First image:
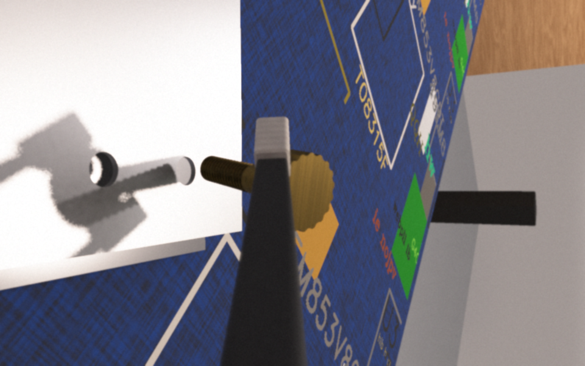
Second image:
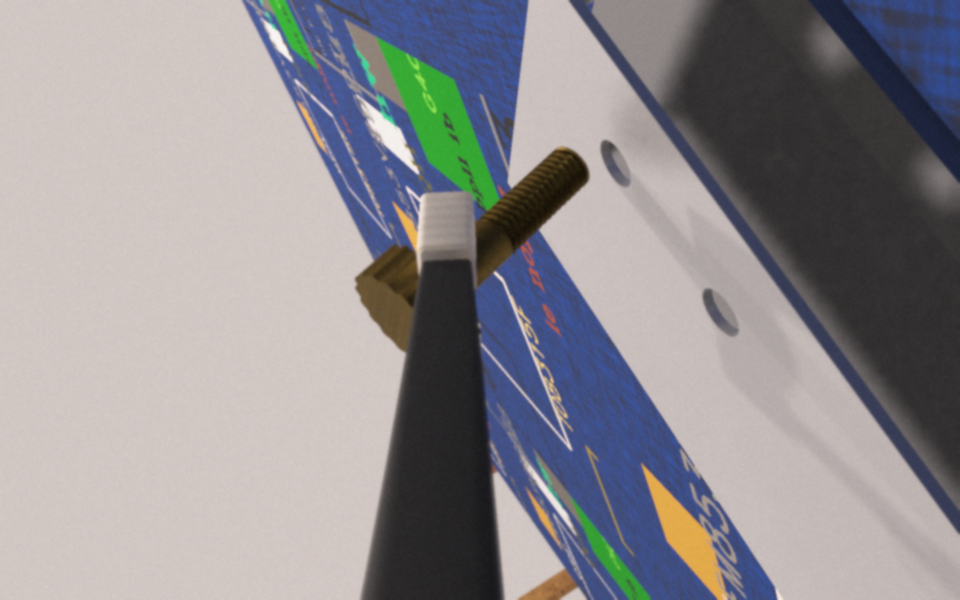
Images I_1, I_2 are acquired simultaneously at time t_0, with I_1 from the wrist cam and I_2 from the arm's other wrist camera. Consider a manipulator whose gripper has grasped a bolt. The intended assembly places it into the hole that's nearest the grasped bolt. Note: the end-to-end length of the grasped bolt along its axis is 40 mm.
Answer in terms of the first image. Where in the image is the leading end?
[210, 168]
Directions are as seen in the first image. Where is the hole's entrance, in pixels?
[186, 171]
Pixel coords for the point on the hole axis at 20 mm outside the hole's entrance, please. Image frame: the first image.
[242, 169]
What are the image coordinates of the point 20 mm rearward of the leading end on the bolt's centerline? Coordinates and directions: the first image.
[253, 179]
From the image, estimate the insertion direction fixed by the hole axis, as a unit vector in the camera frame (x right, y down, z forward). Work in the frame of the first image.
[-0.88, 0.00, 0.48]
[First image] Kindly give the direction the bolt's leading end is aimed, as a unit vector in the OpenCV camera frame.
[-0.70, -0.17, 0.70]
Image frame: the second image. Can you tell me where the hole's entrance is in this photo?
[615, 163]
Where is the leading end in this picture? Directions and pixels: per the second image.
[571, 165]
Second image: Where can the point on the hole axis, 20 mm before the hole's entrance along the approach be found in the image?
[511, 221]
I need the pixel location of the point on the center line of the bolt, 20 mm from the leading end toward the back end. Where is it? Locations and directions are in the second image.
[492, 239]
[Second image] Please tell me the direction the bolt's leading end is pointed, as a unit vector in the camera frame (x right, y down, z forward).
[0.66, -0.64, 0.39]
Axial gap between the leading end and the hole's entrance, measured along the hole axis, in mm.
6.0 mm
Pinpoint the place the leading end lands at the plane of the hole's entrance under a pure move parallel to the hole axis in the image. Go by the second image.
[602, 148]
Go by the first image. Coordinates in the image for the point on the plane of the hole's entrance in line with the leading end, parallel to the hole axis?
[194, 168]
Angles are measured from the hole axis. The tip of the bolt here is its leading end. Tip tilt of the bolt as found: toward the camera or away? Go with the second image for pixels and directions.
As found, the tip is tilted 15° away from the camera.
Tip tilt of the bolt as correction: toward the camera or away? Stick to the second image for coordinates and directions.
As correction, the tip should be tilted 15° toward the camera.
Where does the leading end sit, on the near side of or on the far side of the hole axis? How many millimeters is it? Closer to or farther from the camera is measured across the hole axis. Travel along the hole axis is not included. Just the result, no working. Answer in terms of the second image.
1.9 mm to the far side
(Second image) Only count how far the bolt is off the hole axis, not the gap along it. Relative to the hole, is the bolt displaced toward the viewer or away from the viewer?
Away from the viewer
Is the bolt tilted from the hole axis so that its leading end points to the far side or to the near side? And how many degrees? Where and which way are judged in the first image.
17° to the far side
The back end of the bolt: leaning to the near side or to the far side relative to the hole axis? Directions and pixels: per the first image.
Near side
